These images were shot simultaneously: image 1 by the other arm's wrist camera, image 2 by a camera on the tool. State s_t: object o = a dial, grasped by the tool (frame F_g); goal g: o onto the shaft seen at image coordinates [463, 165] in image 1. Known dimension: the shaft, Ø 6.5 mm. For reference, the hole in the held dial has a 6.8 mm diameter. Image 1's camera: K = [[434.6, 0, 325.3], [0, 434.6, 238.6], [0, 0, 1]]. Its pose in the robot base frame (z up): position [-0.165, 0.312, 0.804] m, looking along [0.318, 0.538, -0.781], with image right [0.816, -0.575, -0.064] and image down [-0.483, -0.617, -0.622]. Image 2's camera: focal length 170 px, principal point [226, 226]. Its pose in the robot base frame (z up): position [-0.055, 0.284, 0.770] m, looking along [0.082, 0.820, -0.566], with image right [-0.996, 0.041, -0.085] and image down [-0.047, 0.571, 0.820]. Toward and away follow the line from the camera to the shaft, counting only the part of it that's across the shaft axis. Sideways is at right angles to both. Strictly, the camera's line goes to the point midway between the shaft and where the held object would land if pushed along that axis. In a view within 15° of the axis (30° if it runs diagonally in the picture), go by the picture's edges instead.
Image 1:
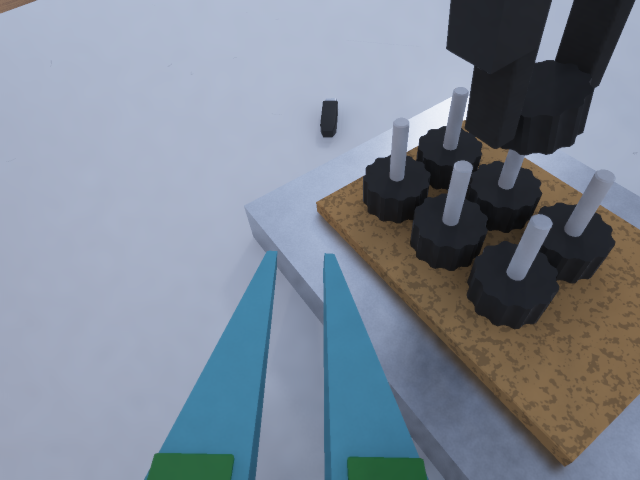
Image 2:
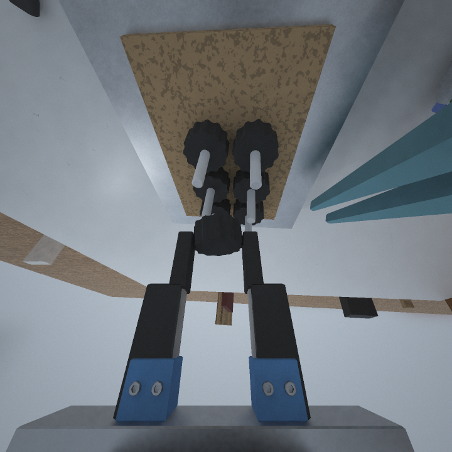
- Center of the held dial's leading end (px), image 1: [534, 125]
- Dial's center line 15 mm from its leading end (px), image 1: [539, 87]
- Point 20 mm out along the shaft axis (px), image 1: [475, 118]
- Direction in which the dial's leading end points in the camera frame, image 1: [0.25, 0.60, 0.76]
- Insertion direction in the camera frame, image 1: [0.06, 0.62, 0.78]
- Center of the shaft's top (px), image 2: [251, 221]
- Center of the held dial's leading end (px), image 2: [217, 226]
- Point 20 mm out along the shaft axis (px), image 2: [250, 246]
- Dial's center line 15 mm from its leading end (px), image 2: [218, 247]
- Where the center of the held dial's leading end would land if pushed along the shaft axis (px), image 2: [219, 212]
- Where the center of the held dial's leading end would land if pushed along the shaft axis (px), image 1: [524, 151]
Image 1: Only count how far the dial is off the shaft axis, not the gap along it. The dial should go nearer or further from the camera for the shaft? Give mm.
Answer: Nearer, 14.8 mm.
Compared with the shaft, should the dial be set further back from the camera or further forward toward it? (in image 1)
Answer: Further forward
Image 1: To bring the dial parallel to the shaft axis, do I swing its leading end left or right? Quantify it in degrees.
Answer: Left, 9.9 degrees
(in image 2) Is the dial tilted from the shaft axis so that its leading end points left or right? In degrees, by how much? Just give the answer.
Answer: Left, 9.0 degrees
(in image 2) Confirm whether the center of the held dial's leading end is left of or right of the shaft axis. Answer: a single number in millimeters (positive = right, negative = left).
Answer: -22.4
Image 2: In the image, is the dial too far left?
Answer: Yes
